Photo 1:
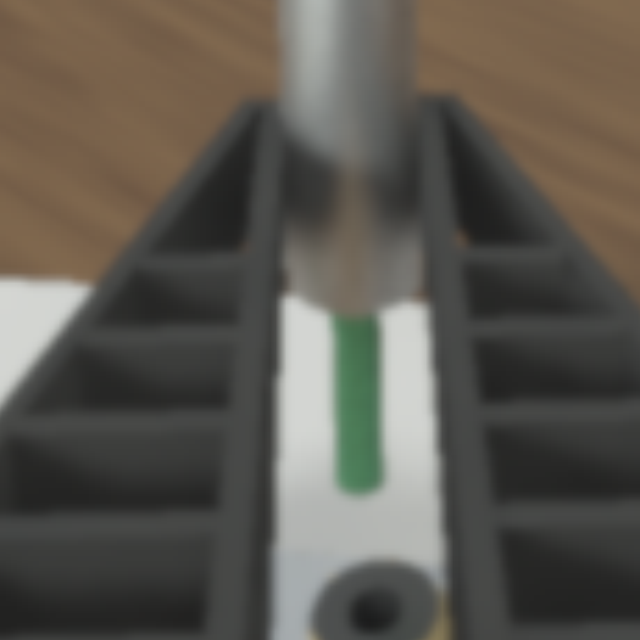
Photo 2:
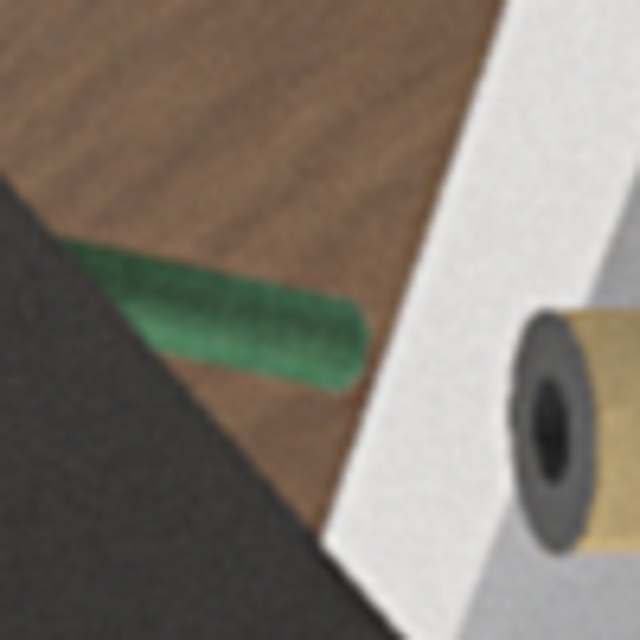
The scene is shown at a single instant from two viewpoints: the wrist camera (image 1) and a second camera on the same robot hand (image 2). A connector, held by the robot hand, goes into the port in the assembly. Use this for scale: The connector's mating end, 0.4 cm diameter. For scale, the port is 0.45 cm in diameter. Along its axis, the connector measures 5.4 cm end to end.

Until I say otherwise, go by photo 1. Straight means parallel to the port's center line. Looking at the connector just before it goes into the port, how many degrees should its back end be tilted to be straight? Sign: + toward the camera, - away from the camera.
+5°

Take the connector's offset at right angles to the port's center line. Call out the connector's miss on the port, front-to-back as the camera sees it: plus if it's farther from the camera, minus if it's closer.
+6 mm

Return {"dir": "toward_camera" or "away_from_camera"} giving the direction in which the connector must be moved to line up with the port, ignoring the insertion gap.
{"dir": "toward_camera"}
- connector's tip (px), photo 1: [360, 486]
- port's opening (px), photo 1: [375, 611]
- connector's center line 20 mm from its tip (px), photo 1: [354, 255]
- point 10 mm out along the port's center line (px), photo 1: [351, 510]
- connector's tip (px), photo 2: [358, 348]
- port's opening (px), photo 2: [551, 430]
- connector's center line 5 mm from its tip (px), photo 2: [248, 323]
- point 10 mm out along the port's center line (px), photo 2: [321, 427]
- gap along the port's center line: 7 mm
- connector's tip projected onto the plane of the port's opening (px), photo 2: [505, 350]
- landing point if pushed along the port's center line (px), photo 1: [374, 550]
